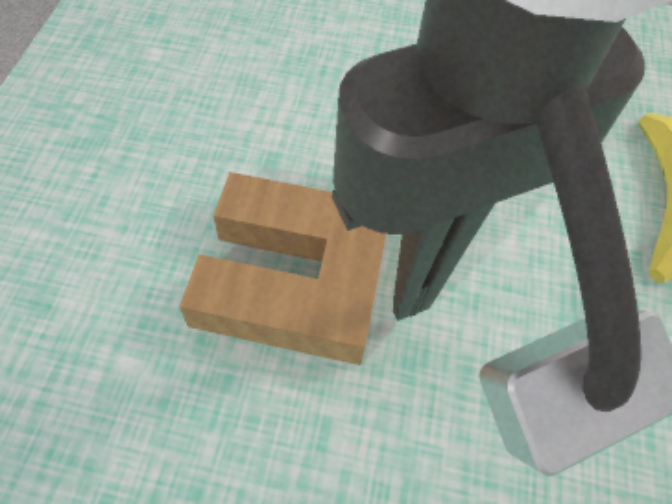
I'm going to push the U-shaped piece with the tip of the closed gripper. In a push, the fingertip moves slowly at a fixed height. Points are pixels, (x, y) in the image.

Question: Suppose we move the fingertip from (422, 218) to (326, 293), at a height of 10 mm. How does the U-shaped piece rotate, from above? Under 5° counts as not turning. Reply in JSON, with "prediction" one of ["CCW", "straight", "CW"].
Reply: {"prediction": "CW"}

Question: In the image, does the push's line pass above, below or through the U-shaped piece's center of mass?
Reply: Below it

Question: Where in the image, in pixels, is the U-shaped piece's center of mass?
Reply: (298, 265)

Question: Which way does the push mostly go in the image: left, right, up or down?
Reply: left
